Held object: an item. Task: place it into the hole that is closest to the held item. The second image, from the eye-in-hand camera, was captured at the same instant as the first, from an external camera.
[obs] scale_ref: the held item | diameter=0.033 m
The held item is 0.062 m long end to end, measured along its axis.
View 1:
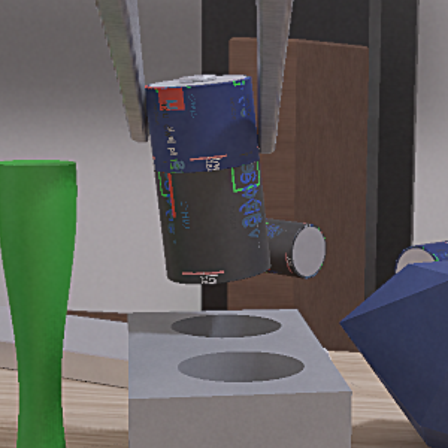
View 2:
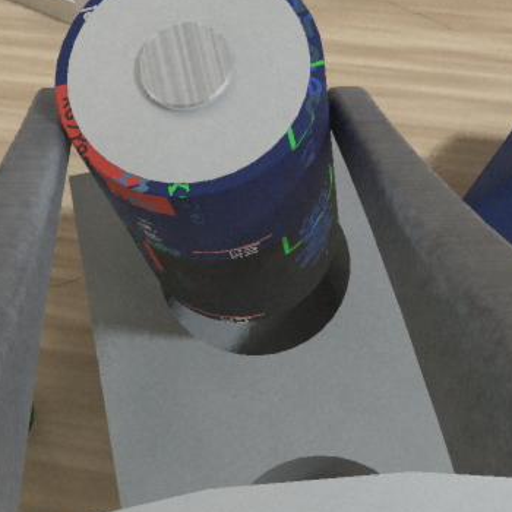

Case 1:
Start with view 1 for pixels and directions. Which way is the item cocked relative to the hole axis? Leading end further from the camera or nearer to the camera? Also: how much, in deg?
3 degrees further
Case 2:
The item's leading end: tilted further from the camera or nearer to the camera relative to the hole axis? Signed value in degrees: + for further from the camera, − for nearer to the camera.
3
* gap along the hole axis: 17.6 mm
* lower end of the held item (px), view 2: [240, 226]
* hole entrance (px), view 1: [226, 325]
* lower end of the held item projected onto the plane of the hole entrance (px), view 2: [240, 263]
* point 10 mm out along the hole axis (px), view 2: [253, 240]
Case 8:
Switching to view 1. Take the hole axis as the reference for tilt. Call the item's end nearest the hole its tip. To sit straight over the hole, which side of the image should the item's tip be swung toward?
Left
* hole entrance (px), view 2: [253, 260]
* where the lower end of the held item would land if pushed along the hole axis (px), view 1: [219, 325]
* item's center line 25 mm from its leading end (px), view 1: [210, 195]
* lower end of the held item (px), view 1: [219, 271]
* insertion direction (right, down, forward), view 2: [0.05, 0.48, 0.88]
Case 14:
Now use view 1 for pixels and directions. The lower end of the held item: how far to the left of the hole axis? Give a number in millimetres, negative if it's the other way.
2.3
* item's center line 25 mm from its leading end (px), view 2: [222, 174]
